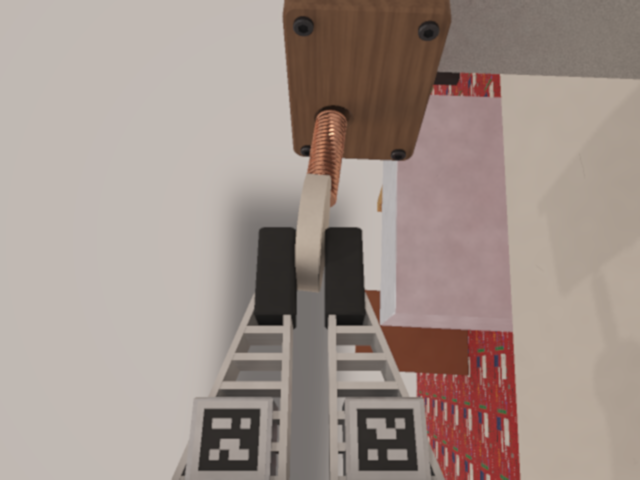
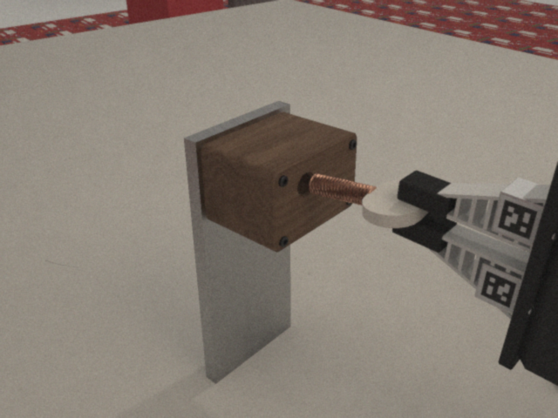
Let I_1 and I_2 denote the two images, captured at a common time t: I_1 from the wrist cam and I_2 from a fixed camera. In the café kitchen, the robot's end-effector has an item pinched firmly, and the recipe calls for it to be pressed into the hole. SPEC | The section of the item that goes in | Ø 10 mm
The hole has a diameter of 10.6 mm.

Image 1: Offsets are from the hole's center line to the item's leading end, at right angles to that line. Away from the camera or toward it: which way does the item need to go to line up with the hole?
away
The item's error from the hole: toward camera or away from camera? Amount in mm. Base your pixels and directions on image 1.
Toward camera, 2 mm.
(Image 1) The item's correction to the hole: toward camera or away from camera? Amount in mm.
Away from camera, 2 mm.
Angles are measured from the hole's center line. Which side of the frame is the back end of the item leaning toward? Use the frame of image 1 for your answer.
Left
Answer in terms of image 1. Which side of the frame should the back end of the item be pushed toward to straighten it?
Right
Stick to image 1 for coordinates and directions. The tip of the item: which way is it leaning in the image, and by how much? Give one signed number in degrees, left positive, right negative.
-4°
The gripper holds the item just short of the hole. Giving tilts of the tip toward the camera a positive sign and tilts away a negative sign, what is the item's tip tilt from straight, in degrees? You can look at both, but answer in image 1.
-6°
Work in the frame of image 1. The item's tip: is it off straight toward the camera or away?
Away, by 6°.
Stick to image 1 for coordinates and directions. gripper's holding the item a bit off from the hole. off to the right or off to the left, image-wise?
to the left
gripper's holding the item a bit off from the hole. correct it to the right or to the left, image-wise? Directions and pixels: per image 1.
to the right
